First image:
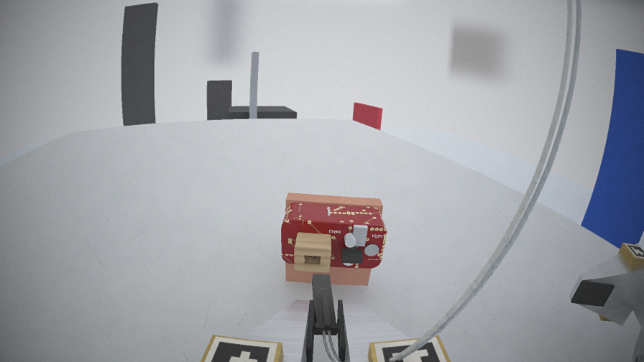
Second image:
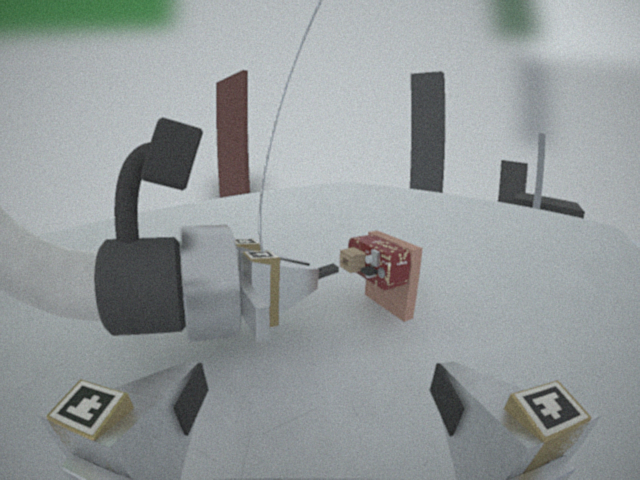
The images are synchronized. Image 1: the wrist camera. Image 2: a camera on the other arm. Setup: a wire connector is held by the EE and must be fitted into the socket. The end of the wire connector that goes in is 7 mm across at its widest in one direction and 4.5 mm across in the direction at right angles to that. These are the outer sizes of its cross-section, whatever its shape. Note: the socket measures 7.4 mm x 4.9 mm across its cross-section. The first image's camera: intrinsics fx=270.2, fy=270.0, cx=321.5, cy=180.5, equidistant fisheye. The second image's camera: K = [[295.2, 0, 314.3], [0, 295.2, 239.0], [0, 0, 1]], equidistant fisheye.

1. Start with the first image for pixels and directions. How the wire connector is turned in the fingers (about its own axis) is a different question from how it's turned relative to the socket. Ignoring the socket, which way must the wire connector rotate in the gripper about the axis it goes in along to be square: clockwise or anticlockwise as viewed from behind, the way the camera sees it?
anticlockwise

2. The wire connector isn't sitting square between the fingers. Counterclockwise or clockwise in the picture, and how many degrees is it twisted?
Clockwise, 9.4°

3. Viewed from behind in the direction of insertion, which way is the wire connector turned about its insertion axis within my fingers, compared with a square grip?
Clockwise

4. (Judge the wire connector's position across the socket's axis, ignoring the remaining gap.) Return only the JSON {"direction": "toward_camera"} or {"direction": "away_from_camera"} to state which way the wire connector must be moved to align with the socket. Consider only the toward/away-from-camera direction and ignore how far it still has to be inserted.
{"direction": "toward_camera"}

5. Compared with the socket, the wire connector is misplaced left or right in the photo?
Right

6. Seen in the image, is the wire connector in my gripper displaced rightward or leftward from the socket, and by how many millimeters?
Rightward, 4.1 mm

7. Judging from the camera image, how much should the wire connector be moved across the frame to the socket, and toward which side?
4.1 mm toward the left

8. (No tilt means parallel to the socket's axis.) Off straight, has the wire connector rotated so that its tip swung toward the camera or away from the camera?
Toward the camera

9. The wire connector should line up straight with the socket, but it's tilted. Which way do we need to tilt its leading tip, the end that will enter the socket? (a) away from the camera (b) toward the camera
a

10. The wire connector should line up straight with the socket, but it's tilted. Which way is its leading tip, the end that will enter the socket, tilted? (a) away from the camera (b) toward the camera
b

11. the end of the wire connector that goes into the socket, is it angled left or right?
left

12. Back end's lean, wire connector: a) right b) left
a

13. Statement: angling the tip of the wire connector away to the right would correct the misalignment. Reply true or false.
true
